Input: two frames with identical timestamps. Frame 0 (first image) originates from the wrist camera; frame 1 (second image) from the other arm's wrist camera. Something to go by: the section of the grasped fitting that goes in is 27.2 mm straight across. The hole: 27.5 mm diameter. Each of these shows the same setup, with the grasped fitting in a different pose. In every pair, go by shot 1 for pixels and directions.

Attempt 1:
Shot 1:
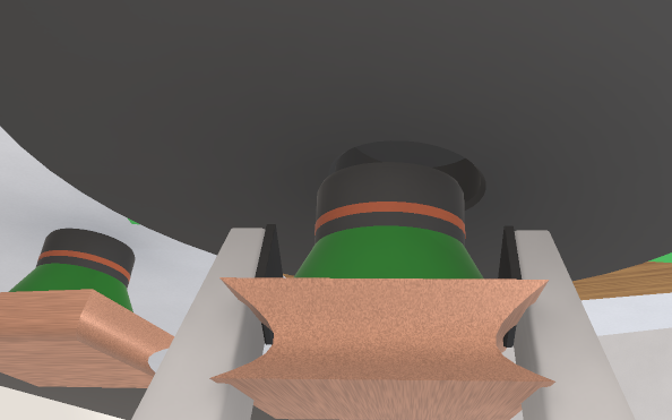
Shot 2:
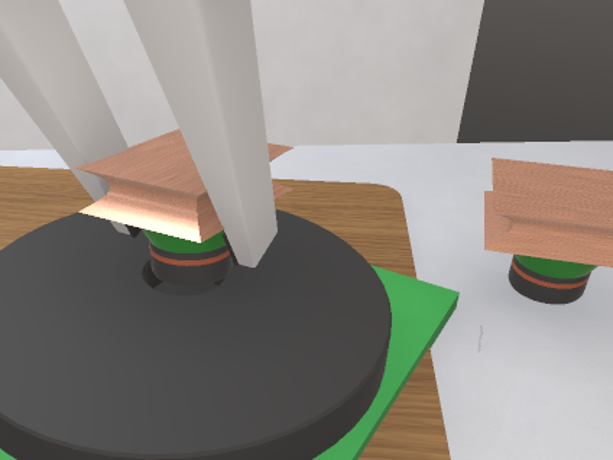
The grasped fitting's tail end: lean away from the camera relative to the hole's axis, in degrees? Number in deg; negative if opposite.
6
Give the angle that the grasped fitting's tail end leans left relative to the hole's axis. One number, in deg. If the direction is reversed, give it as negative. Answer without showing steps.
-5
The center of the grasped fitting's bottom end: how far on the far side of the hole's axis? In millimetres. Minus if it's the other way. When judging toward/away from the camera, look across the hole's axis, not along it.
0.2
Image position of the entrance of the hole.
(406, 183)
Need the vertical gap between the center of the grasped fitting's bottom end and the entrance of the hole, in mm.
1.9

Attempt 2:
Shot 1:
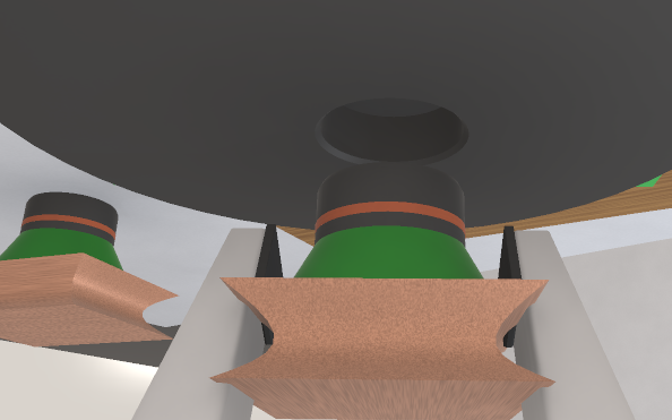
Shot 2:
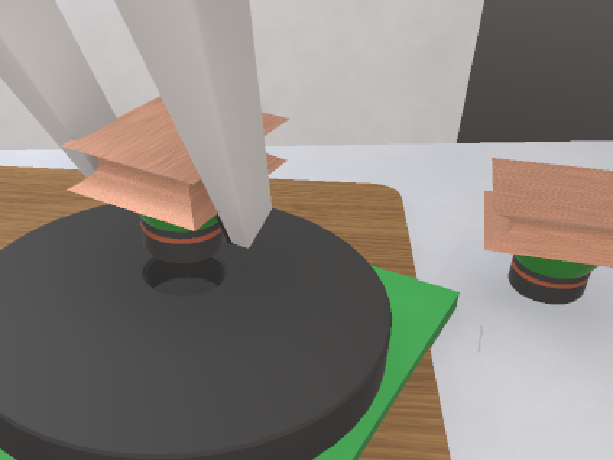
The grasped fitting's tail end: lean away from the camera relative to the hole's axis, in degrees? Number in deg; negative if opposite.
0
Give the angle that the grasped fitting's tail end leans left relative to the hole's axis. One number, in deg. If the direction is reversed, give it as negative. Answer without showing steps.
0
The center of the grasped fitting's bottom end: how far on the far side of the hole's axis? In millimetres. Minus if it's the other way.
-0.1
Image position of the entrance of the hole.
(391, 136)
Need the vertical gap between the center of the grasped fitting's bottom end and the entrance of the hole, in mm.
11.4

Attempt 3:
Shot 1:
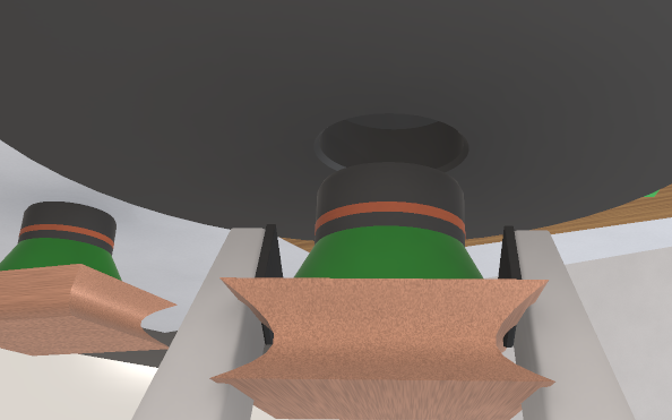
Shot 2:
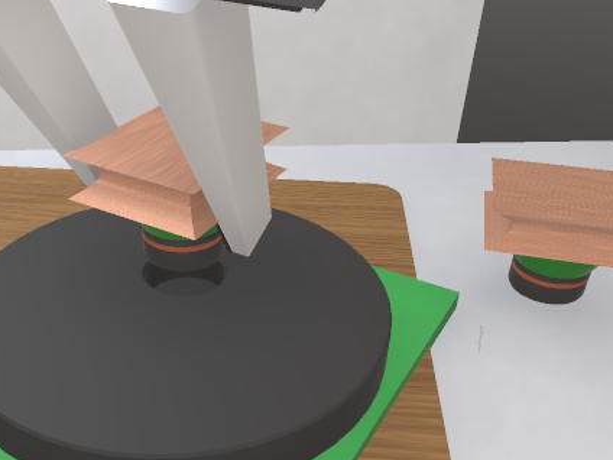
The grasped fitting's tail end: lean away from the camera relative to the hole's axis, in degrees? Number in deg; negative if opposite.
0
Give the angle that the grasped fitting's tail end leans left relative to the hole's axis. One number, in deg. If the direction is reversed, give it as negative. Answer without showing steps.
0
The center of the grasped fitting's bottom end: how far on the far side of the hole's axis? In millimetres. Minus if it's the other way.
0.0
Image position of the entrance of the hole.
(391, 150)
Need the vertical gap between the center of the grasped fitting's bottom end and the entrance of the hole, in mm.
8.4

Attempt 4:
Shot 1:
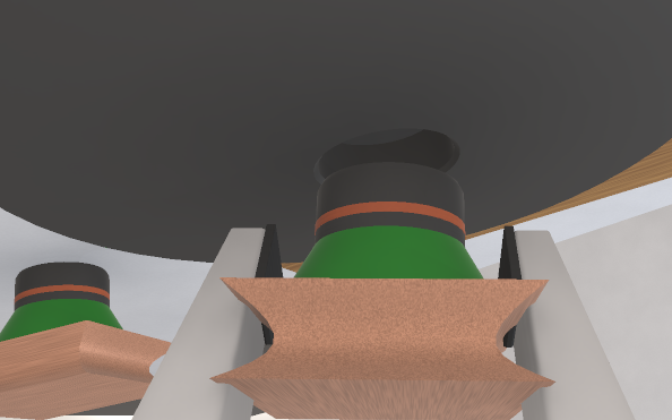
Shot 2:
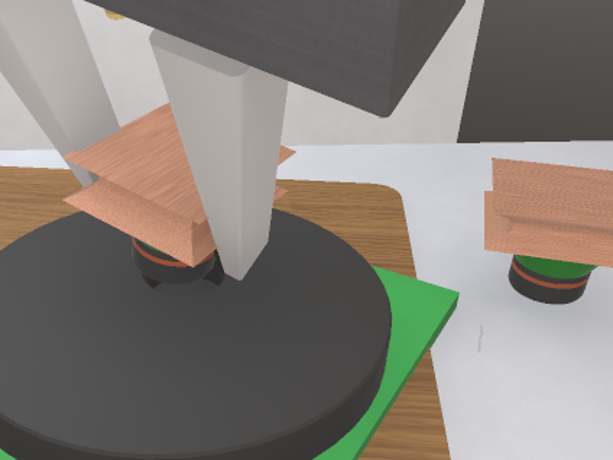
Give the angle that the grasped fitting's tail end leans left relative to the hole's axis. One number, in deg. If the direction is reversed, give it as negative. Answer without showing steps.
9
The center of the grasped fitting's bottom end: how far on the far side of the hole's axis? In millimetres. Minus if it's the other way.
-7.2
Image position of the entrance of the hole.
(387, 164)
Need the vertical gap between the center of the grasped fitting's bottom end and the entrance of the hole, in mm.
8.9

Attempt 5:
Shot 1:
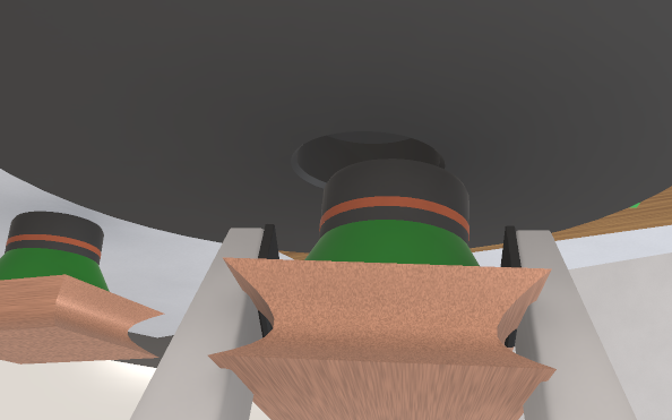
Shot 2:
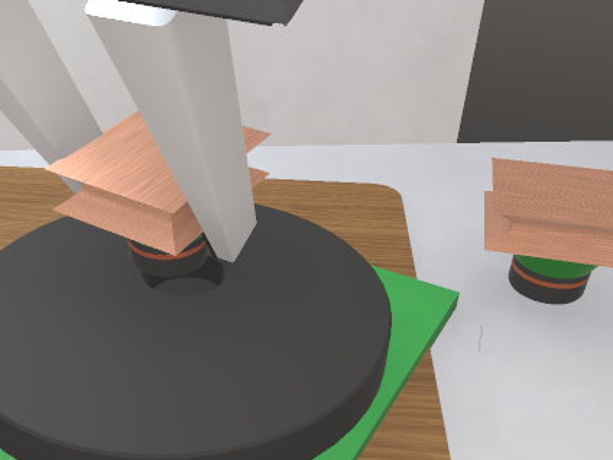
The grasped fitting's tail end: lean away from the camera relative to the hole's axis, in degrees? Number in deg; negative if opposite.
-4
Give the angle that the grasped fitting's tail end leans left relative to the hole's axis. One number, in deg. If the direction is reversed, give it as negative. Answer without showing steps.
2
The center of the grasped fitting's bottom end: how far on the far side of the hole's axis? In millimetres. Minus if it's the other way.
-1.3
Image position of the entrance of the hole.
(368, 166)
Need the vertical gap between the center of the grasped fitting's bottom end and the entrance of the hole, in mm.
5.8
